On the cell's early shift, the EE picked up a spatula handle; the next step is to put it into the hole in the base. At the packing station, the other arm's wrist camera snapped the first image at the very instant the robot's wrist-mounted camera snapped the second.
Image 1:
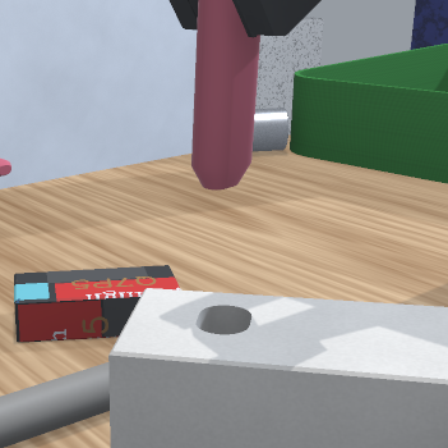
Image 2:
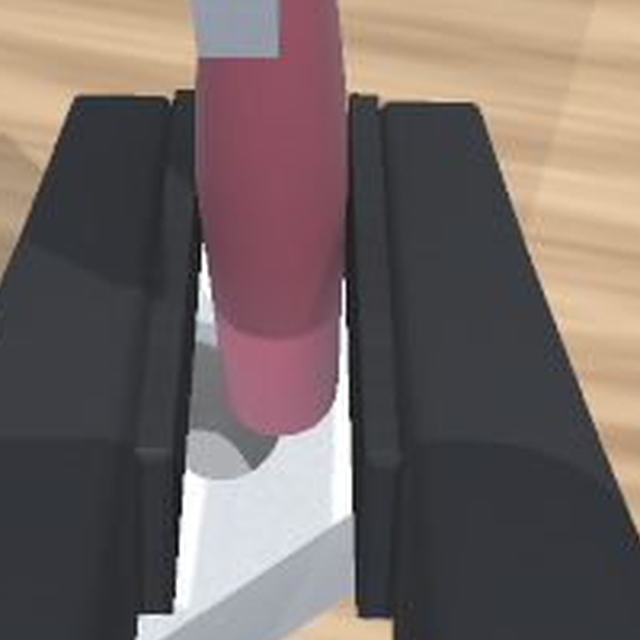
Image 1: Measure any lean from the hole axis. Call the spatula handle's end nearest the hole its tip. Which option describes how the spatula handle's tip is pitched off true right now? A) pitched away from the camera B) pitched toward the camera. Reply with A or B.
A

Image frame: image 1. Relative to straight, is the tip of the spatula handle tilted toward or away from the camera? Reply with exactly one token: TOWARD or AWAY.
AWAY

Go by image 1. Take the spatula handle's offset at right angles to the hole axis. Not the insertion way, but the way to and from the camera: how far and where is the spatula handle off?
6.9 mm too far from the camera

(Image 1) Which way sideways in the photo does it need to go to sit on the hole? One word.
right
